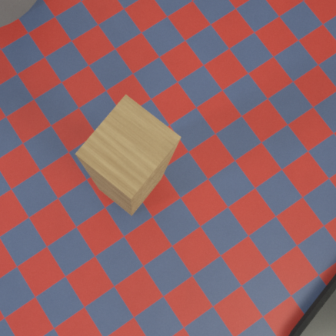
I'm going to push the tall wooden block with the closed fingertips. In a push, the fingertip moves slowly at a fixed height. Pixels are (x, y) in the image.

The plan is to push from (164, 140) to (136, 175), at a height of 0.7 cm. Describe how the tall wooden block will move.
It slides along with almost no turn.
